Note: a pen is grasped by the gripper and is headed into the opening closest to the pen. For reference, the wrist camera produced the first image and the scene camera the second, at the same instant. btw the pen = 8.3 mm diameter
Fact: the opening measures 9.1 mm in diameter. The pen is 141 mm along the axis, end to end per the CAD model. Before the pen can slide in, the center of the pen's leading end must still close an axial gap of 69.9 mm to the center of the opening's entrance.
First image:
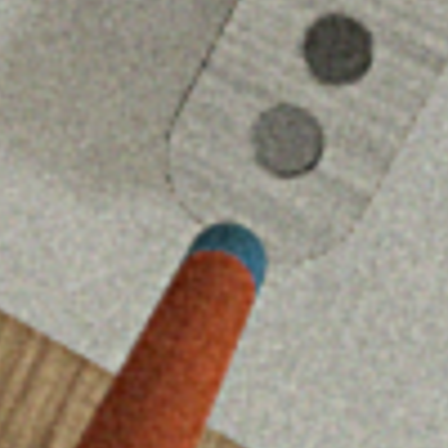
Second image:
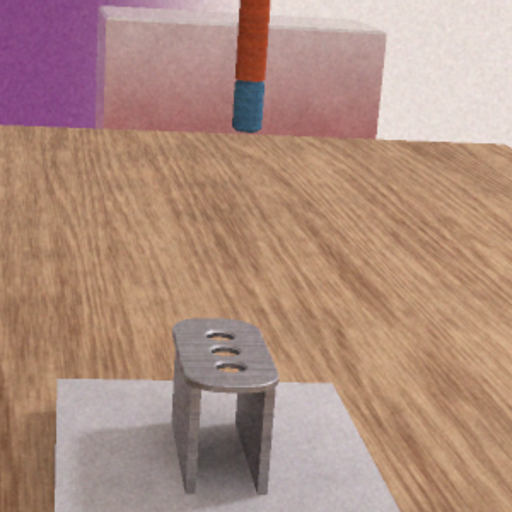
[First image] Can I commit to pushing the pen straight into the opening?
Yes. It's lined up and straight, so slide it straight in.
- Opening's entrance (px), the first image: (285, 141)
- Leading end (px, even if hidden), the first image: (228, 258)
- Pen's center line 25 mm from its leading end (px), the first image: (199, 320)
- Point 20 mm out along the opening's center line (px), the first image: (272, 169)
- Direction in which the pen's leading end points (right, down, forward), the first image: [0.21, -0.09, 0.97]
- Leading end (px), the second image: (246, 130)
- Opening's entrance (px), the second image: (230, 366)
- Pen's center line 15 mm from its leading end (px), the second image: (250, 75)
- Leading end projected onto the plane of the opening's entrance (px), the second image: (230, 366)
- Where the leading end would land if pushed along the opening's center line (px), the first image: (285, 141)
